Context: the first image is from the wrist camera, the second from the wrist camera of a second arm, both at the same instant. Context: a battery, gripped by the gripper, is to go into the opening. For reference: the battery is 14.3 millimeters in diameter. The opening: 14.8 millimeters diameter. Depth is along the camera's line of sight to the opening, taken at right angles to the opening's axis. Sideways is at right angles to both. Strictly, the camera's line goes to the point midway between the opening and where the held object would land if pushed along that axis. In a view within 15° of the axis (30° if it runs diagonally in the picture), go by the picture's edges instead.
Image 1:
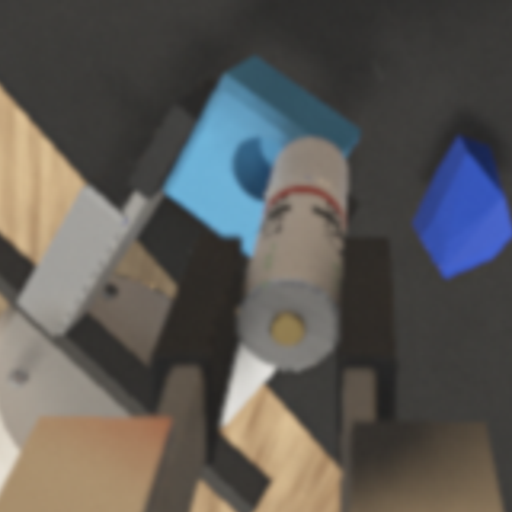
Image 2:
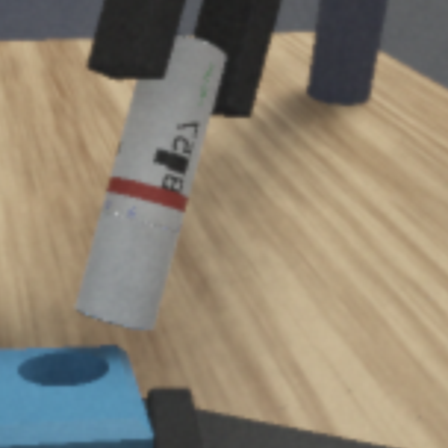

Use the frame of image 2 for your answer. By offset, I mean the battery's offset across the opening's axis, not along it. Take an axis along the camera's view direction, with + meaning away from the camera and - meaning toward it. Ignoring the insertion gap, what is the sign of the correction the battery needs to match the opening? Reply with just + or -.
-

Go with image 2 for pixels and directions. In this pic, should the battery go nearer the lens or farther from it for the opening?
Nearer

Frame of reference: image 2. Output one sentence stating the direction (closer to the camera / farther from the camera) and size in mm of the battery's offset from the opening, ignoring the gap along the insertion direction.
The battery is 10.0 mm farther from the camera.

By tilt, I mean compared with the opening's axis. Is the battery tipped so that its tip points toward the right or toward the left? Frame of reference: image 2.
Its tip points toward the left.

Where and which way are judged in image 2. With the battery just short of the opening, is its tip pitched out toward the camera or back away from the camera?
Out toward the camera

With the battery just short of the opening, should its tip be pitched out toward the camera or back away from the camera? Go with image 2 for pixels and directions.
Back away from the camera

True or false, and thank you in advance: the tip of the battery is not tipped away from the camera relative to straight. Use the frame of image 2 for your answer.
True

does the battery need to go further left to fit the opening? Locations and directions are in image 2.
yes
